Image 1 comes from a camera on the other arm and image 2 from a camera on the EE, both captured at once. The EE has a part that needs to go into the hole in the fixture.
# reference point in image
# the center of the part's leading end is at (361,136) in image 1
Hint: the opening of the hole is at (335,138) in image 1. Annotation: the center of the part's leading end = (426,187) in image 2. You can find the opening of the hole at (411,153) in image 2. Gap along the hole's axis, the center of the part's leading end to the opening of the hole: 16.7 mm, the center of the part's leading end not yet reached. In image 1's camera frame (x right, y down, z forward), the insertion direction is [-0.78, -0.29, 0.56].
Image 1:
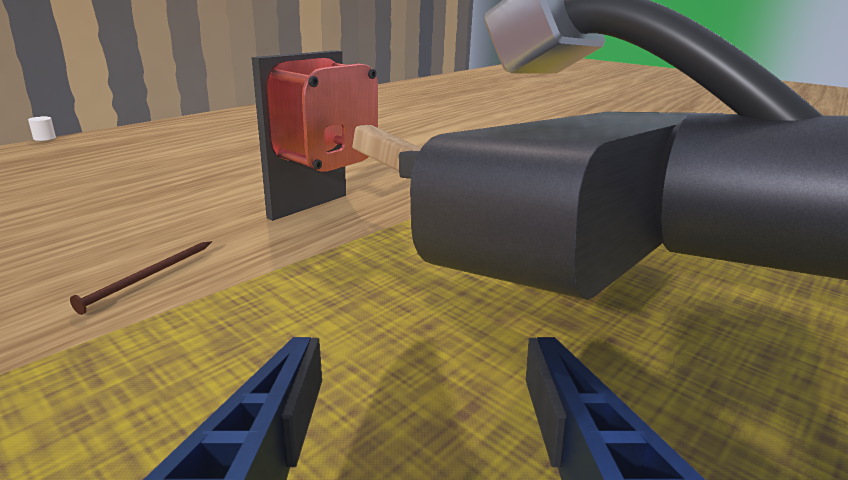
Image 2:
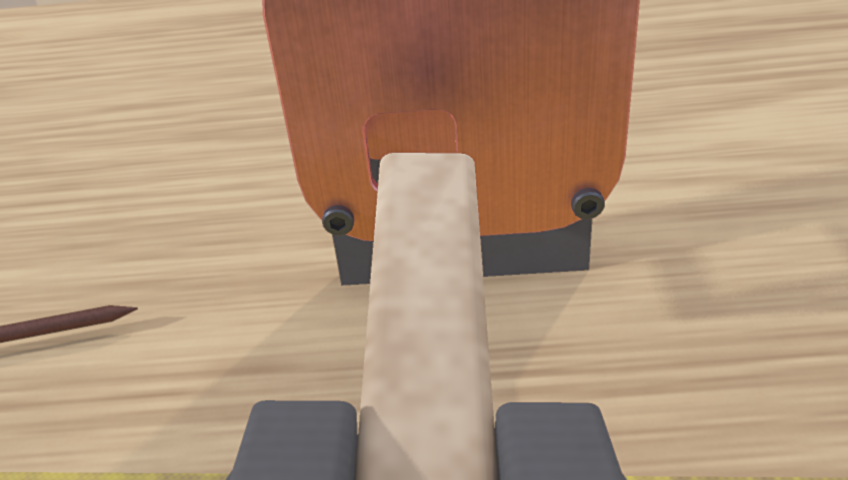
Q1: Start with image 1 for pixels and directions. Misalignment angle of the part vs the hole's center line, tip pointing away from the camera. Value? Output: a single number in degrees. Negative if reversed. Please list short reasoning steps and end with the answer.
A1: If it were straight, the part would be seen about 47° from end-on
It's seen about 49° from end-on
Its rear end leans 49 - 47 = 2° farther from the camera, so its tip points closer to the camera
Final answer: -2

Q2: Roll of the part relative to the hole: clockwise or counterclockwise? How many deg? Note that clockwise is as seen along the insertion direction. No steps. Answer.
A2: 5° clockwise

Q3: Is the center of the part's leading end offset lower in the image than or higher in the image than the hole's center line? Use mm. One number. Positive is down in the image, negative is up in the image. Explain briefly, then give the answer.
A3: Tip at (361,136), hole at (335,138)
Gap along the axis ≈ 16.7 mm
Pushed straight in, it lands at (338,130)
Its miss has a component of 8.7 px up in the image
Scale that way ≈ 1.98 px/mm
Offset = 8.7 / 1.98 = 4.4 mm
Final answer: -4.4

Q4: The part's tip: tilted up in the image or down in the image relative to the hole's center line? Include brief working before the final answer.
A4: Tip at (361,136)
20 mm back along its center line: (390,150)
If it were straight, that would be at (391,144)
The difference has a component of 6.1 px down in the image
At about 2.13 px/mm, that's 6.1 / 2.13 = 2.9 mm
Its rear end leans asin(2.9 / 20) = 8° that way, so its tip points up in the image
Final answer: Up

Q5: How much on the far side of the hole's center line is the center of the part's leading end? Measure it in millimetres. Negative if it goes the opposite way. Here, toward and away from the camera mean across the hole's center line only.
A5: 1.0

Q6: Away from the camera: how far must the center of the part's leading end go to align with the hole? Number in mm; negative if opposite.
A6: -1.0
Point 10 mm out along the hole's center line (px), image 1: (348,142)
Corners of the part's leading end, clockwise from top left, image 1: (355,126), (370,125), (367,145), (352,147)
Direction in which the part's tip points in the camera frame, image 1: [-0.75, -0.43, 0.50]
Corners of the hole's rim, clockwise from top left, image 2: (362,116), (453,109), (458,188), (373,194)
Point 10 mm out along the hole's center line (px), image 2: (410,187)
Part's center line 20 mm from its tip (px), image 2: (426,304)
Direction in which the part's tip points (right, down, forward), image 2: [0.01, -0.69, 0.73]
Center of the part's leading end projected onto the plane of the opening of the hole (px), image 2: (426,129)
